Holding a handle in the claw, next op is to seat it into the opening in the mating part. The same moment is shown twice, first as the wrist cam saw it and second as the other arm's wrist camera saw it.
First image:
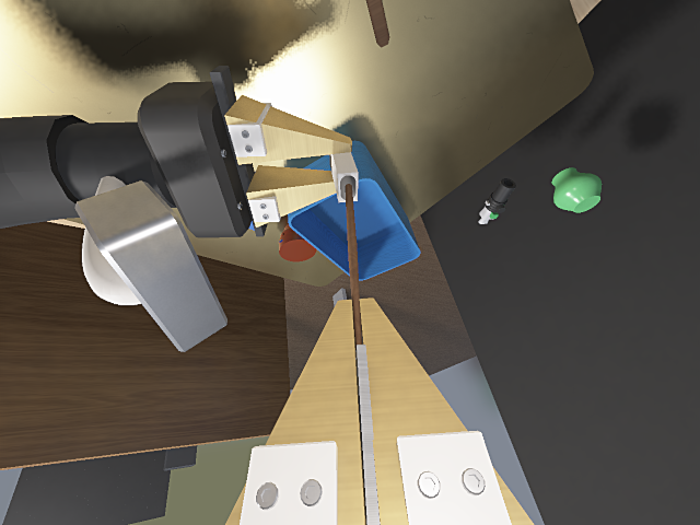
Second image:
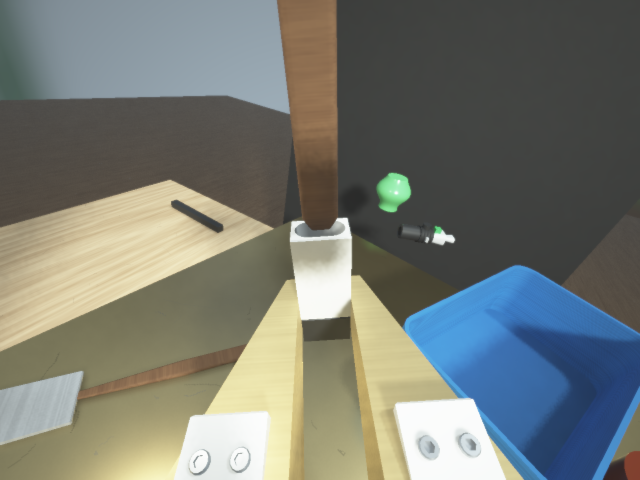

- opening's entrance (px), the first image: (348, 188)
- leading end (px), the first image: (348, 188)
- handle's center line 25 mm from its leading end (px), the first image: (350, 214)
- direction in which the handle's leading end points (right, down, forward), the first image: [-0.04, -0.69, 0.72]
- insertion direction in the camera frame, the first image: [-0.15, -0.68, 0.72]
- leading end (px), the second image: (320, 227)
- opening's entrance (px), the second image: (320, 228)
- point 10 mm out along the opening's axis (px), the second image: (318, 199)
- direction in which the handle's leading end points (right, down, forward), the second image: [0.05, 0.74, 0.67]
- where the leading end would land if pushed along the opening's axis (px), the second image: (320, 228)
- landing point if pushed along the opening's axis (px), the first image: (348, 188)

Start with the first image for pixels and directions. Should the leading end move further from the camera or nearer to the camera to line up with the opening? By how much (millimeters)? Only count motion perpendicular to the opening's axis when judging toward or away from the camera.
0.3 mm nearer

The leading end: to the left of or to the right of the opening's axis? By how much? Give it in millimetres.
0.1 mm right

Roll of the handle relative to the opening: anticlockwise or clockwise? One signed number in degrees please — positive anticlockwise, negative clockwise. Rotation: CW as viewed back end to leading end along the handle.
0

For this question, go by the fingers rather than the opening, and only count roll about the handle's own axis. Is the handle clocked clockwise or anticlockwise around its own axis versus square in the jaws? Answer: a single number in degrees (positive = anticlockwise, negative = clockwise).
-3

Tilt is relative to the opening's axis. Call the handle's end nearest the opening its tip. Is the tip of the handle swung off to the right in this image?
Yes.

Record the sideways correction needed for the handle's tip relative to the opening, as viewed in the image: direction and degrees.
Left, 6°

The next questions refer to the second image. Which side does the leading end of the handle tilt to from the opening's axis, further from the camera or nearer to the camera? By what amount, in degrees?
7° further

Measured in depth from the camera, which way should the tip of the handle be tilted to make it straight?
Toward the camera
